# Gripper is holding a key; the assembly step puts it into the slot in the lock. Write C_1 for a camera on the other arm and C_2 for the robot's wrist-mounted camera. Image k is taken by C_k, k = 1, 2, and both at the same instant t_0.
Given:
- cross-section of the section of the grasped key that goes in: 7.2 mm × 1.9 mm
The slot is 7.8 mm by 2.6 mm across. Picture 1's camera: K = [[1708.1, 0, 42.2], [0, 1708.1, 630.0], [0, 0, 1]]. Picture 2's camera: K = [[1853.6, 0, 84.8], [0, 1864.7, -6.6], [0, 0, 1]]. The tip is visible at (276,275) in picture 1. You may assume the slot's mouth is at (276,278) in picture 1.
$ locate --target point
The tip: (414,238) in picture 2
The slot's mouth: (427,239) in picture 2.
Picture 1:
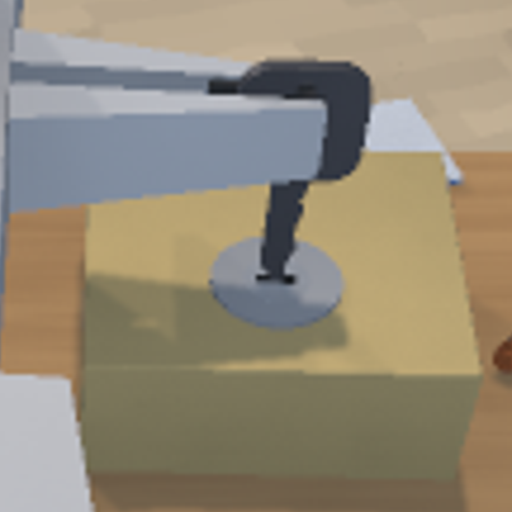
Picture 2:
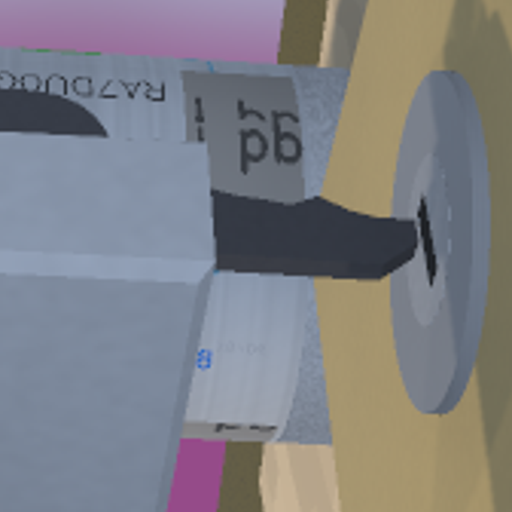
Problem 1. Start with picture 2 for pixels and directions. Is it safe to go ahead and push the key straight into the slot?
Yes. It's lined up and straight, so slide it straight in.
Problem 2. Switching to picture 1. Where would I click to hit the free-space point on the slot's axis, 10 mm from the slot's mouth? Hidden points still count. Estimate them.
(282,238)
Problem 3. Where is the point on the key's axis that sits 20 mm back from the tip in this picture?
(289,192)
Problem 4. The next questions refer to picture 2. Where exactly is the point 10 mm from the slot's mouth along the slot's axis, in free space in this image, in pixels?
(298,232)
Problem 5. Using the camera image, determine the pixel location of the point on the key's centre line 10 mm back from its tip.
(285,230)
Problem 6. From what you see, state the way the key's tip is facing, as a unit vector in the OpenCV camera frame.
[1.00, 0.07, 0.05]
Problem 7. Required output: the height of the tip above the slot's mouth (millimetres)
1.1
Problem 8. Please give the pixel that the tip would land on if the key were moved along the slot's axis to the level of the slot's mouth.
(428,239)
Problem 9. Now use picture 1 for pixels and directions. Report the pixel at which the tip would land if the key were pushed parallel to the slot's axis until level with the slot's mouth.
(276,279)
